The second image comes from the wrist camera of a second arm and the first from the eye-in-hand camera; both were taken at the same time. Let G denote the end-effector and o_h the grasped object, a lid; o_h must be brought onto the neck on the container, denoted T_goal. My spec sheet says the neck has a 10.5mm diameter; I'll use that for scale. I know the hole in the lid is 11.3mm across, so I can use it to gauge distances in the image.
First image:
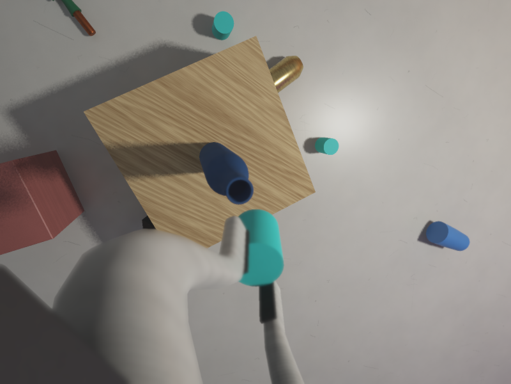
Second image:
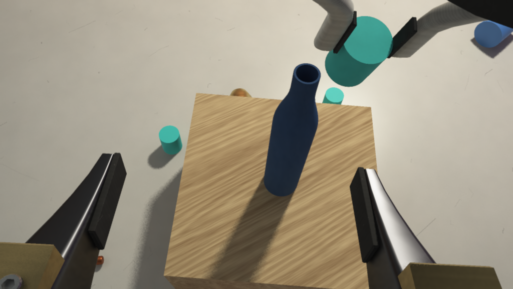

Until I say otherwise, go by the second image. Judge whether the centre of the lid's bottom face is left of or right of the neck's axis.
Right

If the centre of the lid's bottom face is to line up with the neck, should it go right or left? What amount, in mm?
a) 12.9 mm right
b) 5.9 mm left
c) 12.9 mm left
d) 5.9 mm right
c

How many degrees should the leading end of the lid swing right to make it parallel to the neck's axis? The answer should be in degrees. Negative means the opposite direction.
9

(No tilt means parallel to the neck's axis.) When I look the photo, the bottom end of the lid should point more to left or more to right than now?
right

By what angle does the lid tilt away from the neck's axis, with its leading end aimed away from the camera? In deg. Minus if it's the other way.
15

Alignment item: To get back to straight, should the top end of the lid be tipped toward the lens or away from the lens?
The top end should be tipped 15° away from the lens.
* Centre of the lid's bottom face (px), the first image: (255, 228)
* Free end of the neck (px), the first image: (239, 191)
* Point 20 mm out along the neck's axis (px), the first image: (251, 207)
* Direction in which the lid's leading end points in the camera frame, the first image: [0.00, -0.43, 0.90]
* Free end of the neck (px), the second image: (307, 73)
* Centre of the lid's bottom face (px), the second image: (346, 66)
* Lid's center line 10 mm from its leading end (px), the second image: (356, 53)
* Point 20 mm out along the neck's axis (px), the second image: (316, 34)
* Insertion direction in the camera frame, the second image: [-0.05, 0.49, 0.87]
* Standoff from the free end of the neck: 6.9 mm
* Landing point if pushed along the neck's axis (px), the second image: (341, 78)
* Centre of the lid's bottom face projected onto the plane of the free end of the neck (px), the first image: (251, 221)
